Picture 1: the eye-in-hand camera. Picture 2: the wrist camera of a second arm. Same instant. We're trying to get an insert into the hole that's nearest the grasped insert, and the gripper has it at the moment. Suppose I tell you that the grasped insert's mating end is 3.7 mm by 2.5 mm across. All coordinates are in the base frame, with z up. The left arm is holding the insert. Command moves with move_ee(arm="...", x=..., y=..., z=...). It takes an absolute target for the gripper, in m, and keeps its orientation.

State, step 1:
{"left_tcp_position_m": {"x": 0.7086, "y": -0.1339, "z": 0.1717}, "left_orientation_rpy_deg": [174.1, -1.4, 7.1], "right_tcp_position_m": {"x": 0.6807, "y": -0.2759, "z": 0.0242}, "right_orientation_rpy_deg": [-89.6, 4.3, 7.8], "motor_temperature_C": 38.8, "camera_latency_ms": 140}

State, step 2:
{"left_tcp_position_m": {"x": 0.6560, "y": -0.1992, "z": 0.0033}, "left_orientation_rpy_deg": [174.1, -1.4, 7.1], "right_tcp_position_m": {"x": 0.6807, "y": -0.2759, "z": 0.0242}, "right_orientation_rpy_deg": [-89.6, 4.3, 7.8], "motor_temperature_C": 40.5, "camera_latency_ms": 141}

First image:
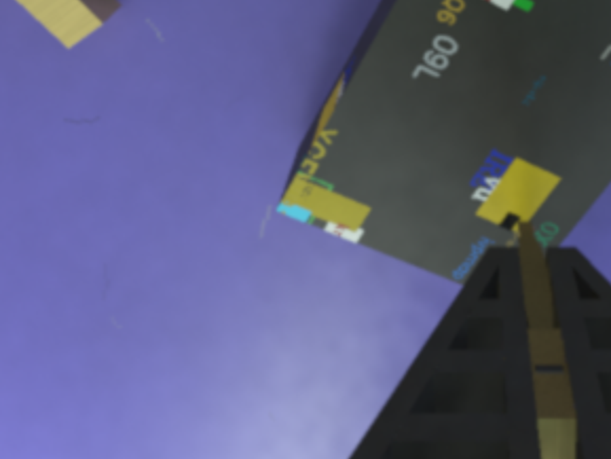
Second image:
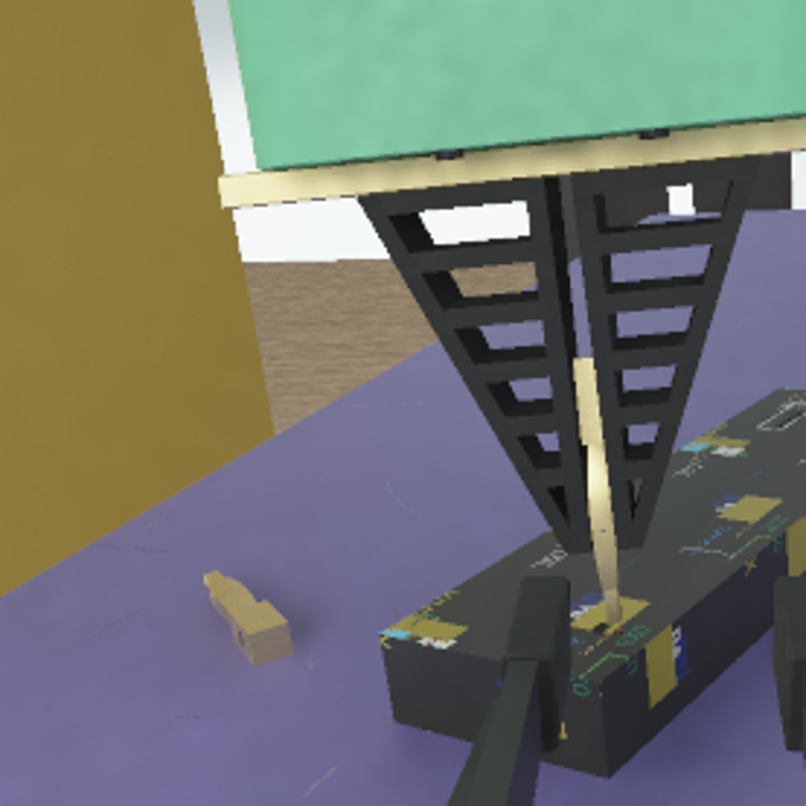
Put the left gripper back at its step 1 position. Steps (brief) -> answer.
Now at {"x": 0.6560, "y": -0.1992, "z": 0.0033}
Move by {"x": 0.0526, "y": 0.0653, "z": 0.1684}
x: 0.6560 + 0.0526 = 0.7086
y: -0.1992 + 0.0653 = -0.1339
z: 0.0033 + 0.1684 = 0.1717
Answer: move_ee(arm="left", x=0.7086, y=-0.1339, z=0.1717)
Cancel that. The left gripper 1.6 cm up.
move_ee(arm="left", x=0.6560, y=-0.1992, z=0.0193)
